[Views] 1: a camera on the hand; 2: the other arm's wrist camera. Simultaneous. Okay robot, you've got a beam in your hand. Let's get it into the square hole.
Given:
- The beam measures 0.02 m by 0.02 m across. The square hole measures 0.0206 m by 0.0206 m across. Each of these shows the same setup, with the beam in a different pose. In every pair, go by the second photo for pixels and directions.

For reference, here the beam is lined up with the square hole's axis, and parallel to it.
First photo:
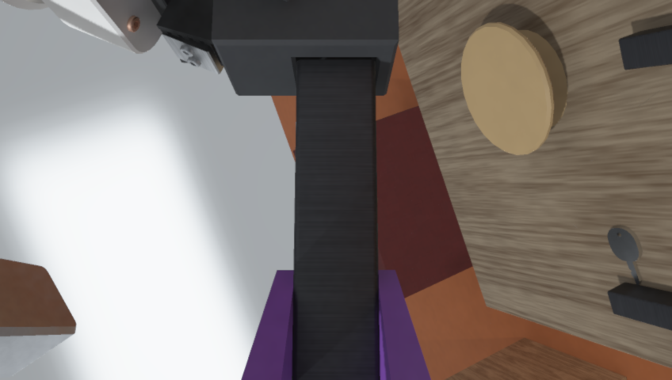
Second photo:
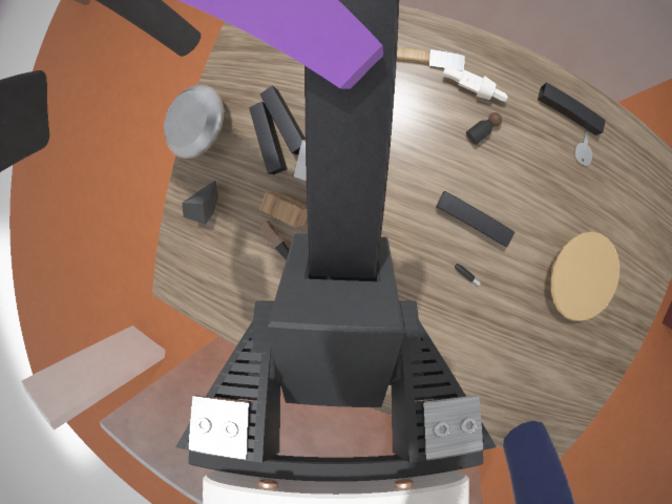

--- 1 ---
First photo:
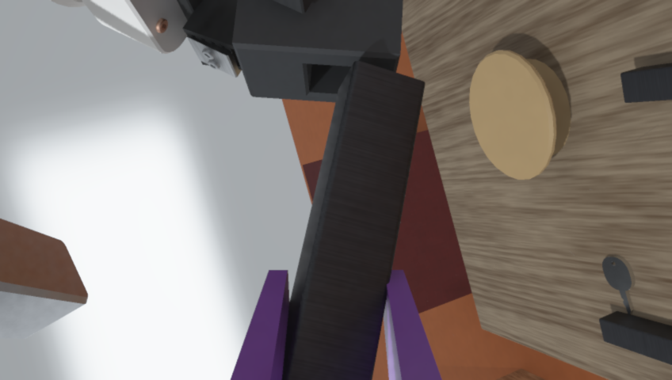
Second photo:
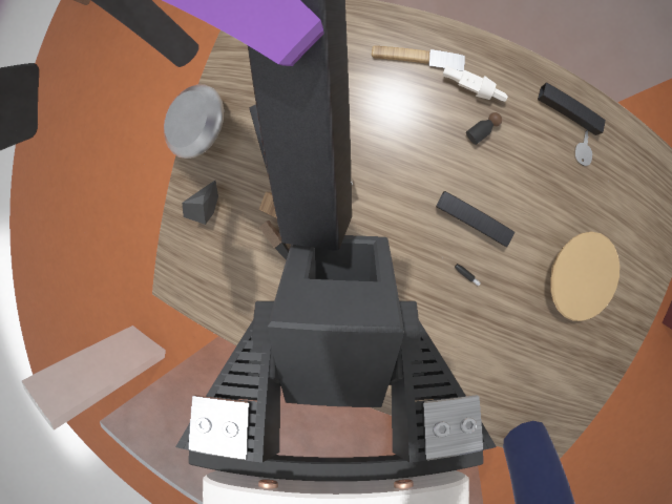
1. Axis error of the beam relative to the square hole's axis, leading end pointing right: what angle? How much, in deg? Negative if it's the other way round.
4
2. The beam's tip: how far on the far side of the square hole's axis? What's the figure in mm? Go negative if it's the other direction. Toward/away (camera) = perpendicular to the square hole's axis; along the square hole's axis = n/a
11.1
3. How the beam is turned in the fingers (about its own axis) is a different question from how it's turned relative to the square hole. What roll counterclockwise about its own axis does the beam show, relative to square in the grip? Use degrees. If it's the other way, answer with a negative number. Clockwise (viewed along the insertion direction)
-14
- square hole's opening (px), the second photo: (343, 257)
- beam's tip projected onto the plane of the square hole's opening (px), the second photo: (318, 239)
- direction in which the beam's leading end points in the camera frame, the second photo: [0.05, 0.74, 0.67]
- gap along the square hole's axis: 4.5 mm

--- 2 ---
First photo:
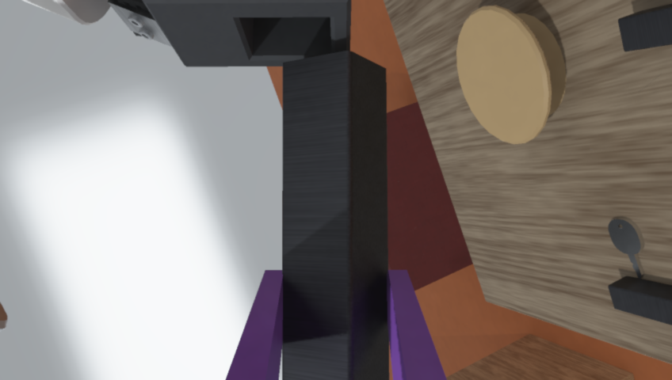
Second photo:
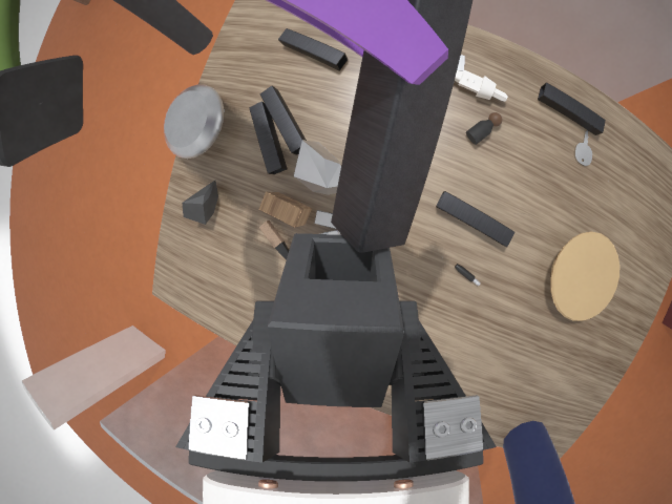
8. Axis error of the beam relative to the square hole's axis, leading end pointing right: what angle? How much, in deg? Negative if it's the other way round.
-9
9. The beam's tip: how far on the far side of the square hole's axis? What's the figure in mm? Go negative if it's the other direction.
11.7
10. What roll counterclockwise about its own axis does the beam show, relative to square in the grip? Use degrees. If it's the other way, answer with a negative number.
32
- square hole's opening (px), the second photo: (343, 257)
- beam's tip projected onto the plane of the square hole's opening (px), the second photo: (367, 240)
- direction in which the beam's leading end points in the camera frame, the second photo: [-0.17, 0.81, 0.56]
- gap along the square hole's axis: 3.1 mm

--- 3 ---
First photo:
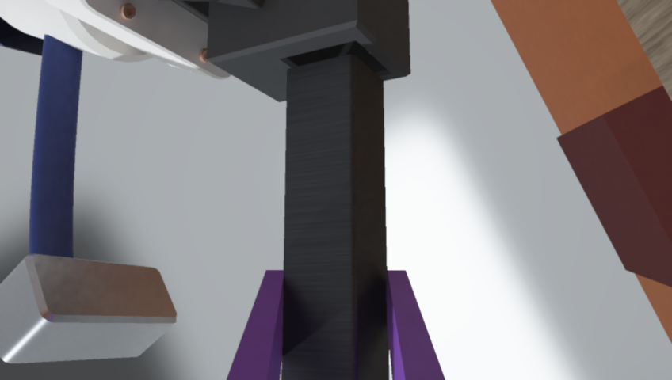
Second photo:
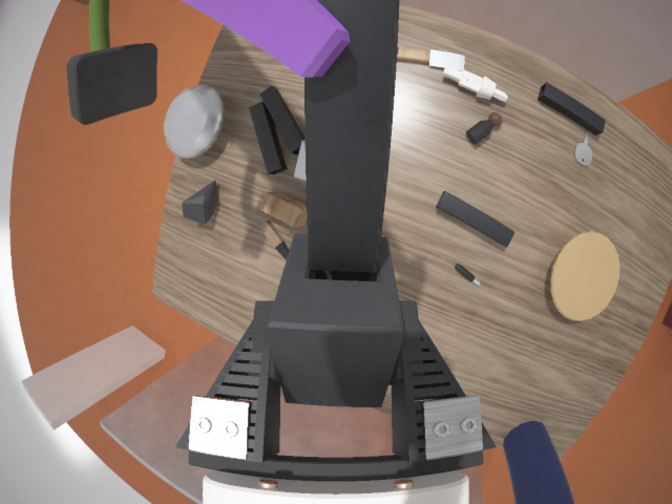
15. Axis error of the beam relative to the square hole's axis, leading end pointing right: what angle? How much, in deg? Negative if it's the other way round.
0
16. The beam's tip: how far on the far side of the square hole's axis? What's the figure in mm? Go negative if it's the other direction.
-0.3
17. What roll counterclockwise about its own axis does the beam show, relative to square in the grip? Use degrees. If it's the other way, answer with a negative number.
28
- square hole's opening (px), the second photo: (343, 257)
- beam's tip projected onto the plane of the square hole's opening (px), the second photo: (343, 258)
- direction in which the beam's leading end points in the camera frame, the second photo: [-0.02, 0.82, 0.57]
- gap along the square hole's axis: 2.6 mm

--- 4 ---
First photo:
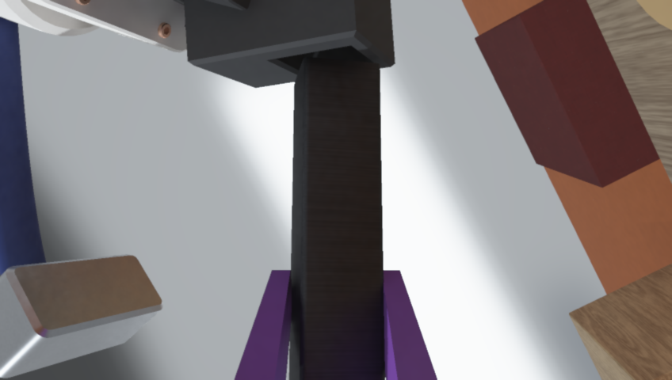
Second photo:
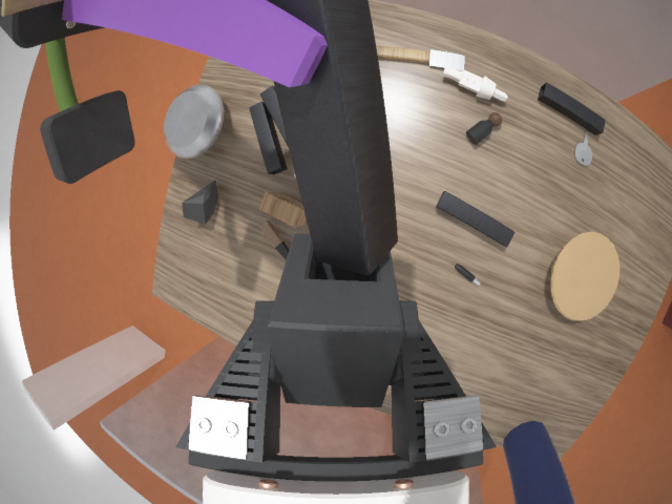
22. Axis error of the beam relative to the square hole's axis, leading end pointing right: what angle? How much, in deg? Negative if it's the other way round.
11
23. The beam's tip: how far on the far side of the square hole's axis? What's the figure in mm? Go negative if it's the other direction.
1.2
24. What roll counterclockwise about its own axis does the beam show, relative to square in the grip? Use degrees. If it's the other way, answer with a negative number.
-12
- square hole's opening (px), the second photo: (343, 257)
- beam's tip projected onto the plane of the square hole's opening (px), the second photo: (357, 256)
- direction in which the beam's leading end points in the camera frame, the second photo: [0.17, 0.81, 0.56]
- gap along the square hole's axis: 2.6 mm

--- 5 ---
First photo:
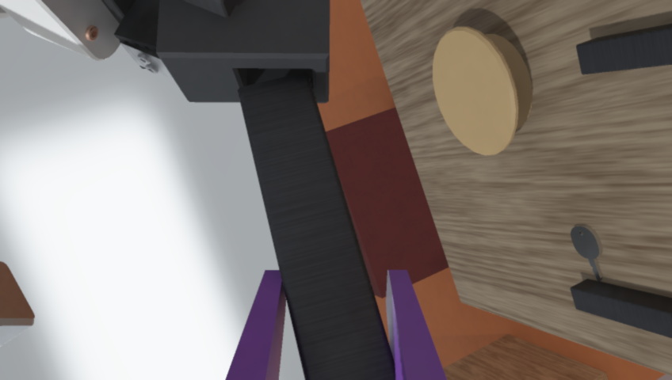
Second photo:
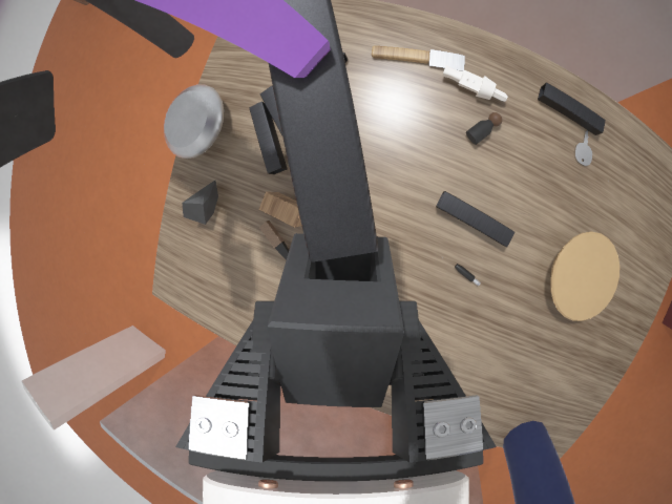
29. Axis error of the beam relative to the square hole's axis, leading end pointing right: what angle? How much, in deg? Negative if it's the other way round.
12
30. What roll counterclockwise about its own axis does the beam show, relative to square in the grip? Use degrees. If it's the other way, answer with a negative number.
2
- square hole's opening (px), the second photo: (343, 257)
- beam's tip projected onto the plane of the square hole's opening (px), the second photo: (344, 257)
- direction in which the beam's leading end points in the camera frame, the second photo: [0.19, 0.93, 0.32]
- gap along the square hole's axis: 4.6 mm
